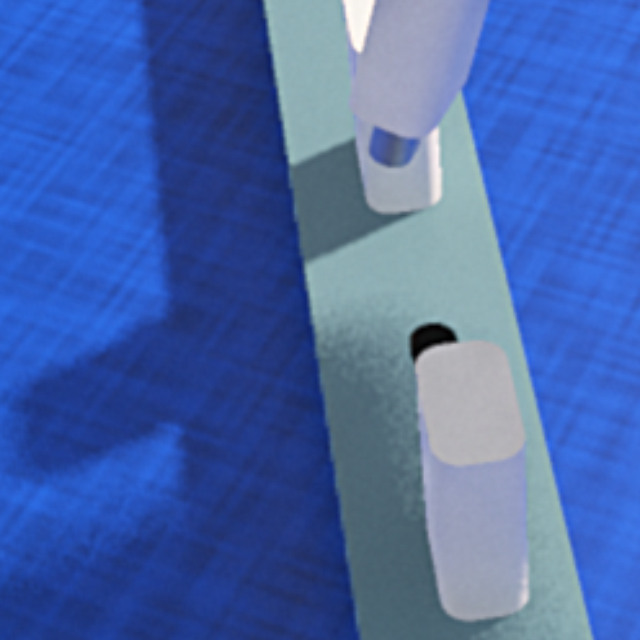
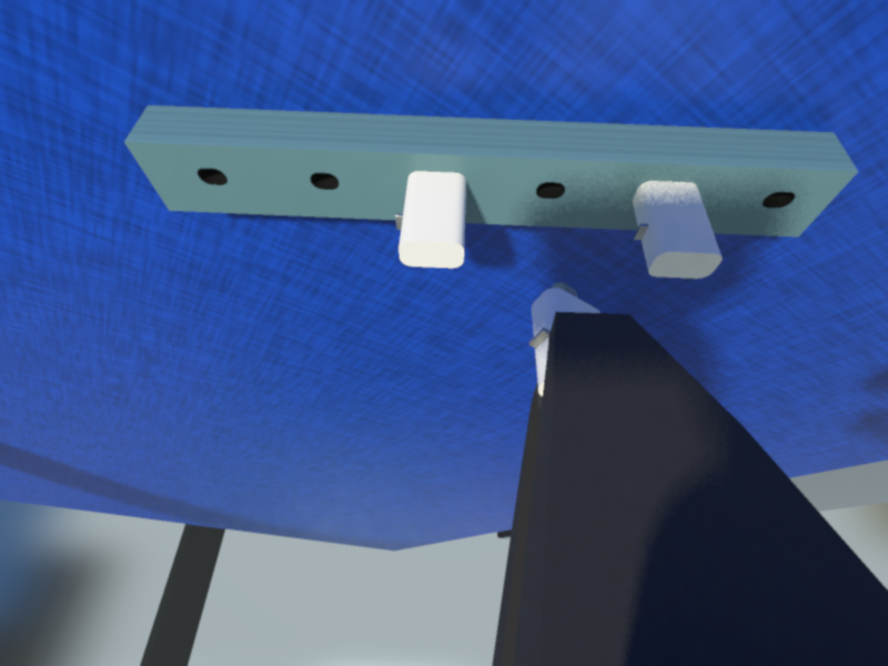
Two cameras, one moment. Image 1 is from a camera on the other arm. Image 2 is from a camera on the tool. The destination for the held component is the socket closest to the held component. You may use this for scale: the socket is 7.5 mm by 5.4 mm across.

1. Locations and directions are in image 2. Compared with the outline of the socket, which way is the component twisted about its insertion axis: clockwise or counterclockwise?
It's twisted clockwise.
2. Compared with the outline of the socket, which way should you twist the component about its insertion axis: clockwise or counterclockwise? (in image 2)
Twist it counterclockwise.
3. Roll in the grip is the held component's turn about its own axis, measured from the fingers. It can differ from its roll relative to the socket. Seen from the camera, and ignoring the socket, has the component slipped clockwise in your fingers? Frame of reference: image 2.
Yes
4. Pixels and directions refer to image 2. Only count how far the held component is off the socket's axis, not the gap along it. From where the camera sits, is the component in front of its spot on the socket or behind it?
behind
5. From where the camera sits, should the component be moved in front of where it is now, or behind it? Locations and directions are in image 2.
in front
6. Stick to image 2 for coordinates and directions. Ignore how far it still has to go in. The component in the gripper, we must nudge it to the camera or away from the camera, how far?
To the camera, 3.2 mm.
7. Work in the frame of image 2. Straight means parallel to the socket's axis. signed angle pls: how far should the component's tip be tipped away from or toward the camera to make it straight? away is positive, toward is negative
-16°
